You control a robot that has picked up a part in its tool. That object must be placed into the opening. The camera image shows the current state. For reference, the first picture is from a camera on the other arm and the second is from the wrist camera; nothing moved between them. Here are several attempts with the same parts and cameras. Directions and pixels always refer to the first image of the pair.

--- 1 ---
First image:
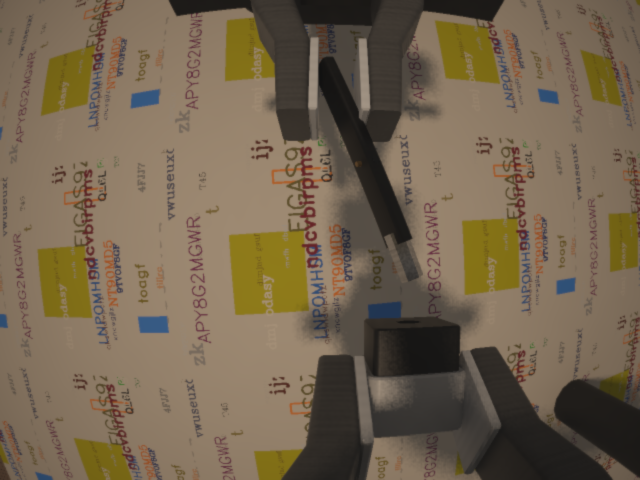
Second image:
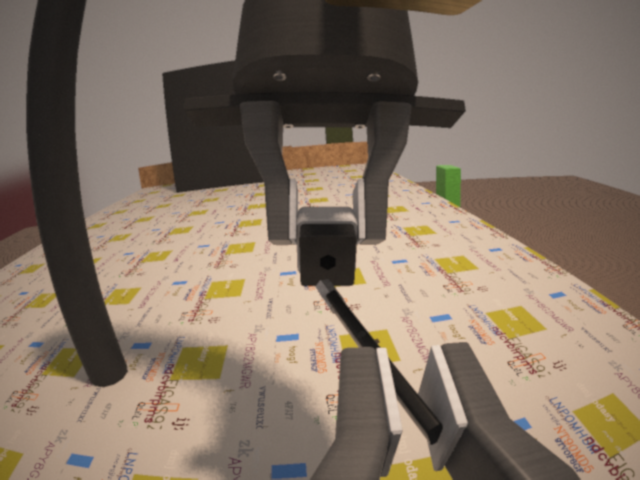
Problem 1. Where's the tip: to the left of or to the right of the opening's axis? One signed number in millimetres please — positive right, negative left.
0.9
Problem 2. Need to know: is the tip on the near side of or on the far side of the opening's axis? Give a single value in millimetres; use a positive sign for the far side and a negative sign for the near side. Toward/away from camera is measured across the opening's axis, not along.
3.4
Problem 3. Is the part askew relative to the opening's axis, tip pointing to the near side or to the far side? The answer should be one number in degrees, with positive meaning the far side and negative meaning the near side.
5
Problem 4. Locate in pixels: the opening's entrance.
(408, 322)
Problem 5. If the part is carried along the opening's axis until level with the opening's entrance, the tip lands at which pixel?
(412, 320)

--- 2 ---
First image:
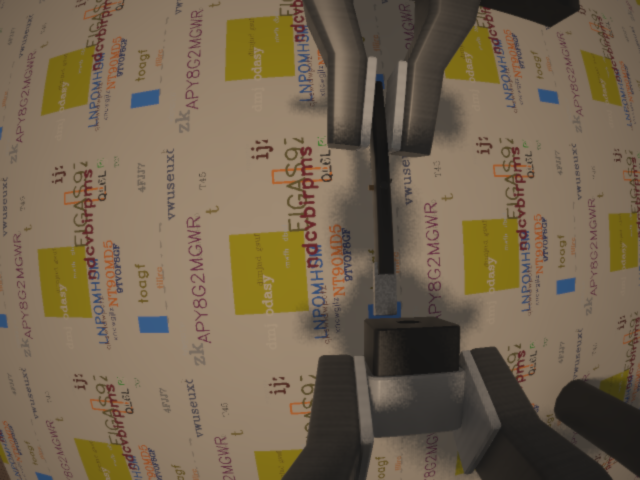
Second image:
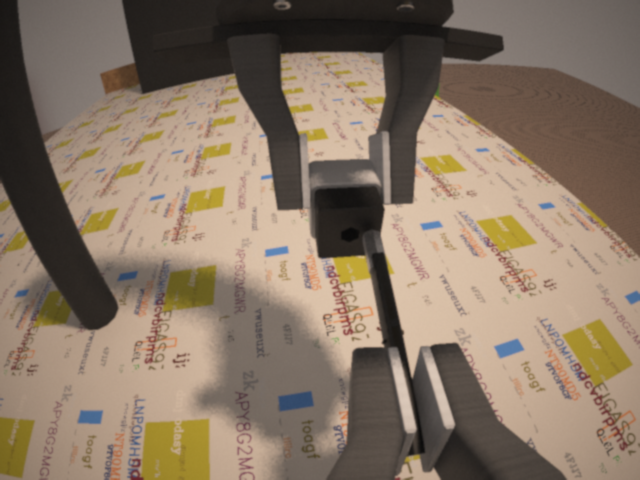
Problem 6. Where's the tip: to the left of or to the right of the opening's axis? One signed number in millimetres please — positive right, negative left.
-5.5
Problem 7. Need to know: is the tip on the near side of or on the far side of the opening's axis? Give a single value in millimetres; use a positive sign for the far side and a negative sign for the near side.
-2.3
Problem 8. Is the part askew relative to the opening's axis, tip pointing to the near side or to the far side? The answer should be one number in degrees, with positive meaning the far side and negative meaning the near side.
-8
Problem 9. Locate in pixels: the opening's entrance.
(408, 322)
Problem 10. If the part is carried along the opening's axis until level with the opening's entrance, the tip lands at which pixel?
(385, 323)

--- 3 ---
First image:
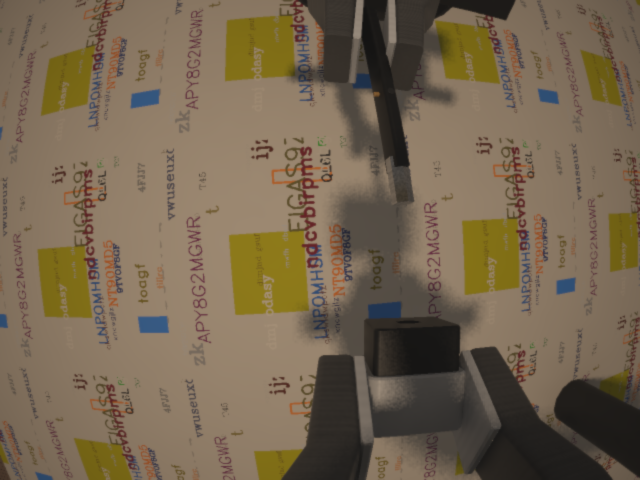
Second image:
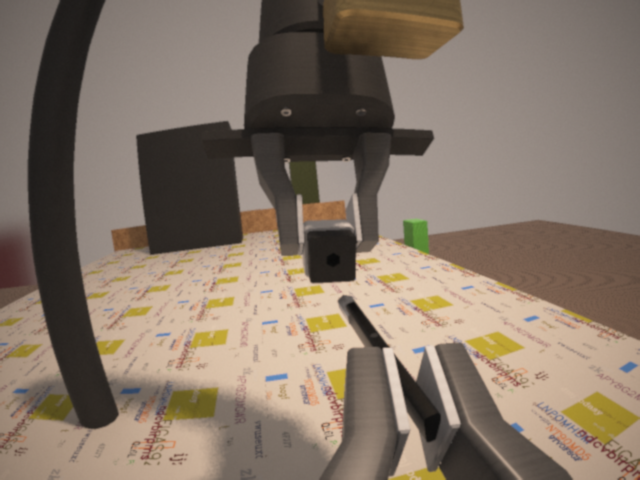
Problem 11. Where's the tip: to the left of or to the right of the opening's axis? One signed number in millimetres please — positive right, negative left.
-0.9
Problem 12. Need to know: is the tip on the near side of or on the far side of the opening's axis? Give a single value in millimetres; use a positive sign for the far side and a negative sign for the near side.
4.9
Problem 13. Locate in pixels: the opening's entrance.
(408, 322)
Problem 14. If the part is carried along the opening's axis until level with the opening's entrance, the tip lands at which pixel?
(405, 319)
